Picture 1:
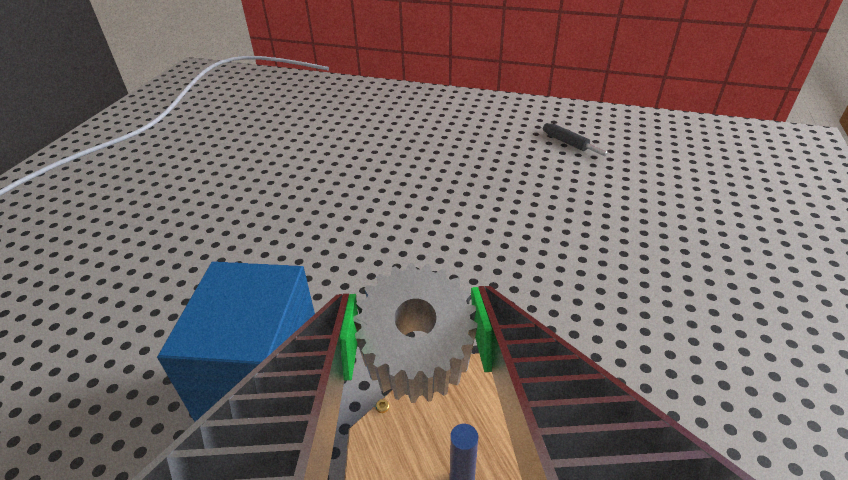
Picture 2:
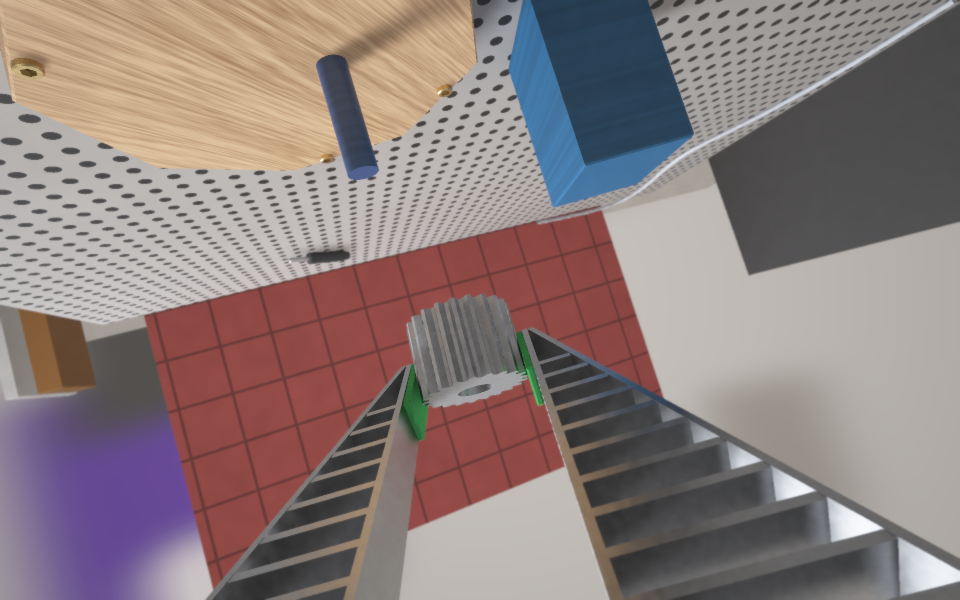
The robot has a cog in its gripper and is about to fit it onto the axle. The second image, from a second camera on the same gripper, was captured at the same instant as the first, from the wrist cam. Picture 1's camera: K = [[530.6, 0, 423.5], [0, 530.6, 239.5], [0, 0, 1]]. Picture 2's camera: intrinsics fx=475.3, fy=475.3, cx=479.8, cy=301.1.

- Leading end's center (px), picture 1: [417, 348]
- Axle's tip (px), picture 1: [464, 436]
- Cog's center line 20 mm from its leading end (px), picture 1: [415, 320]
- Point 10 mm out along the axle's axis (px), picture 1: [465, 420]
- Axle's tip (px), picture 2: [363, 173]
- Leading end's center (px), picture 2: [457, 317]
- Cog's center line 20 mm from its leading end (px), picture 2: [474, 385]
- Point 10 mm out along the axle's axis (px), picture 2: [372, 205]
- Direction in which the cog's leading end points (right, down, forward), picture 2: [-0.25, -0.89, 0.38]
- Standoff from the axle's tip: 48.7 mm
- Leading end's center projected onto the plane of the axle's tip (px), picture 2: [408, 157]
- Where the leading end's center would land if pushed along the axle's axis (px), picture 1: [421, 439]

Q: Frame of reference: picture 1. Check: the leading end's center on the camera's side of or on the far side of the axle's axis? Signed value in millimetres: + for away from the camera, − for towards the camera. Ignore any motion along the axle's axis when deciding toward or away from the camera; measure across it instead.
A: -1.3

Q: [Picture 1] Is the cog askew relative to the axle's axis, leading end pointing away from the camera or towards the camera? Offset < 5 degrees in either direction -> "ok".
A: Away

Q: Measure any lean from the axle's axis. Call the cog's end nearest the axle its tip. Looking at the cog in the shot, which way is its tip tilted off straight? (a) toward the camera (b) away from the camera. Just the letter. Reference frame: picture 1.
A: b

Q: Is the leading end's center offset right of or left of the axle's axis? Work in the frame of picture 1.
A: Left

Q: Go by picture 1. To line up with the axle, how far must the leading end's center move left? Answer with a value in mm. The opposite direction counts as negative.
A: -14.1

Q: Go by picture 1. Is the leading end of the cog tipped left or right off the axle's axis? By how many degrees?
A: Left, 1 degree
